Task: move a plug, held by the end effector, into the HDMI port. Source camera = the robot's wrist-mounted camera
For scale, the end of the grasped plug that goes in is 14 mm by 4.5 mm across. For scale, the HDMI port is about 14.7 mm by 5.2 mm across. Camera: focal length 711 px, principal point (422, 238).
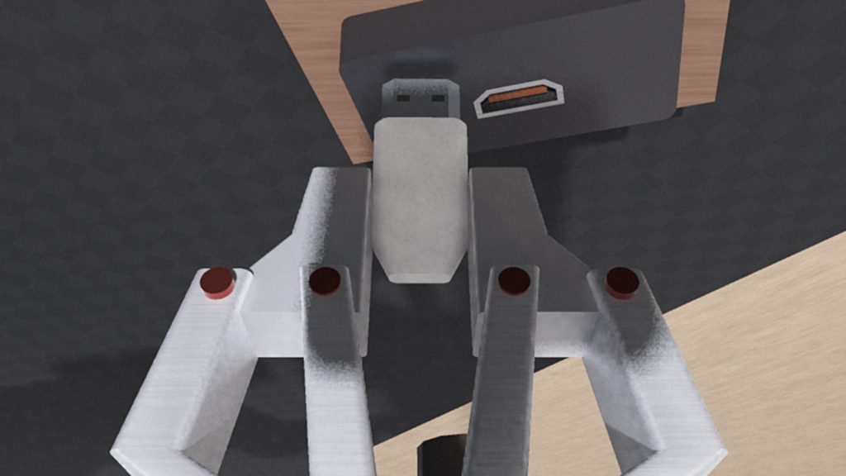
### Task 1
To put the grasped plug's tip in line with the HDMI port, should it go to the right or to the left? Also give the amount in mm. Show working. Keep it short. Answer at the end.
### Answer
Tip at (420, 85), HDMI port at (518, 98)
Gap along the axis ≈ 2.3 mm
Pushed straight in, it lands at (420, 76)
Its miss has a component of 95.4 px to the left
Scale that way ≈ 5.34 px/mm
Offset = 95.4 / 5.34 = 17.9 mm
So: 17.9 mm right

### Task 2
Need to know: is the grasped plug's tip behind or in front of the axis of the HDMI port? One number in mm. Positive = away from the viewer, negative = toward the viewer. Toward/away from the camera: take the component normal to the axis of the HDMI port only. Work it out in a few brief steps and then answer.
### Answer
Tip at (420, 85), HDMI port at (518, 98)
Gap along the axis ≈ 2.3 mm
Pushed straight in, it lands at (420, 76)
Its miss has a component of 30.9 px toward the viewer
Scale that way ≈ 3.75 px/mm
Offset = 30.9 / 3.75 = 8.2 mm
So: -8.2

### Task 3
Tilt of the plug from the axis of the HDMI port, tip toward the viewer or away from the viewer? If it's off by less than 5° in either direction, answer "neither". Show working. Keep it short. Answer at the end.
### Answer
Tip at (420, 85)
30 mm back along its center line: (420, 237)
If it were straight, that would be at (425, 223)
The difference has a component of 15.3 px away from the viewer
At about 3.34 px/mm, that's 15.3 / 3.34 = 4.6 mm
Its tail end leans asin(4.6 / 30) = 9° that way, so its tip points toward the viewer
So: toward

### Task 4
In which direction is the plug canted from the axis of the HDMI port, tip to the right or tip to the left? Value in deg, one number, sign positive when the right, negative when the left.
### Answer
3

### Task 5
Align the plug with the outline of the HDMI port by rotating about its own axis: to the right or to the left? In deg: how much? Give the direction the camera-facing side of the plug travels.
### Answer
14° left

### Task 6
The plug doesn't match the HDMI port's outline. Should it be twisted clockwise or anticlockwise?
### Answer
anticlockwise

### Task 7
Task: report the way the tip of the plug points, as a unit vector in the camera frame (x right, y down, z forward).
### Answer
[0.00, -0.92, 0.39]

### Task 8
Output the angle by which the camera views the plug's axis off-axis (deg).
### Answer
55

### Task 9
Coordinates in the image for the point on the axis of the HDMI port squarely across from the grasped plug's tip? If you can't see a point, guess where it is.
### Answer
(519, 107)
